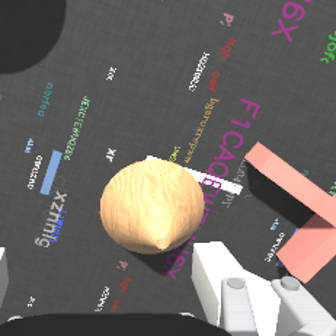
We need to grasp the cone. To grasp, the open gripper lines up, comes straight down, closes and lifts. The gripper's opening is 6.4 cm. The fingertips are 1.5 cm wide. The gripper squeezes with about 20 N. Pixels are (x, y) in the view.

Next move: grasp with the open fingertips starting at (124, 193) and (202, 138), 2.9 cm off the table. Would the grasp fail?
Yes
